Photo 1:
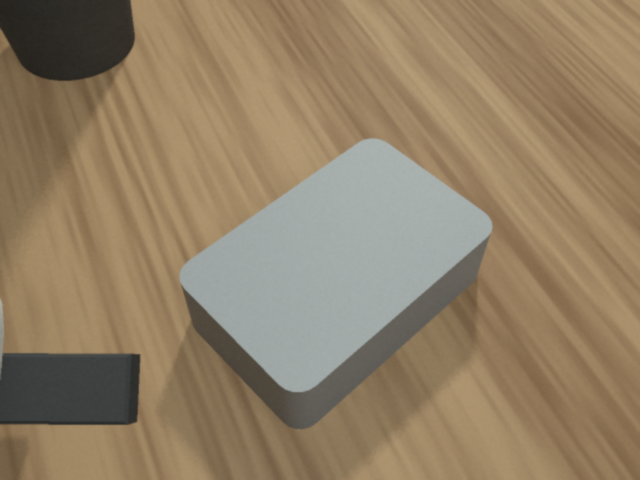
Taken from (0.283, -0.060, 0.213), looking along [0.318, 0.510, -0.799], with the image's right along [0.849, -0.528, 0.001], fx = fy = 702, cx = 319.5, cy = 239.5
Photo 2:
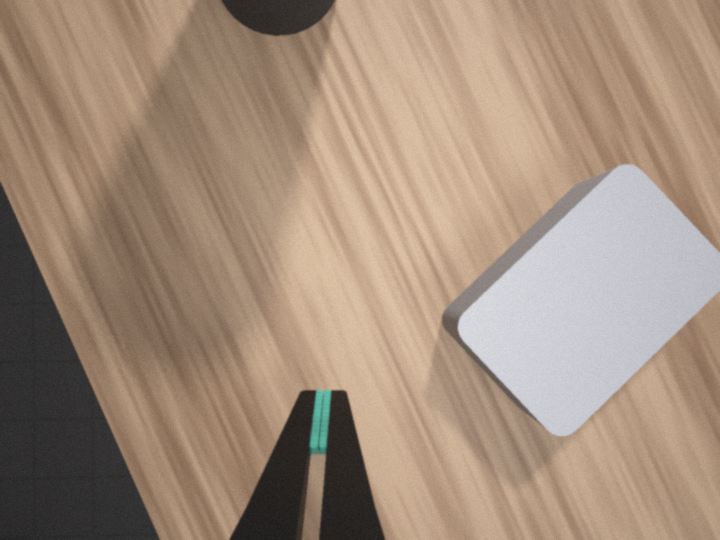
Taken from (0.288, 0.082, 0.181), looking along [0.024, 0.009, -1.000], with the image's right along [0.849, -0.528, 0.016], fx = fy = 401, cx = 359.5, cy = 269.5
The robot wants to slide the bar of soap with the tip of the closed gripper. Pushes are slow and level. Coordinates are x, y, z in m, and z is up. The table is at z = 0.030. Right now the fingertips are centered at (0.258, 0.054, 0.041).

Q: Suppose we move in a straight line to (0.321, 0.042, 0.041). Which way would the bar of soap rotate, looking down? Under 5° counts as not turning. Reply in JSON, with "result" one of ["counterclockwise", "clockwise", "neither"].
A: {"result": "neither"}

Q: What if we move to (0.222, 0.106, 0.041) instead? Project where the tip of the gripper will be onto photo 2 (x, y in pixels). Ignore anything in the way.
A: (154, 320)
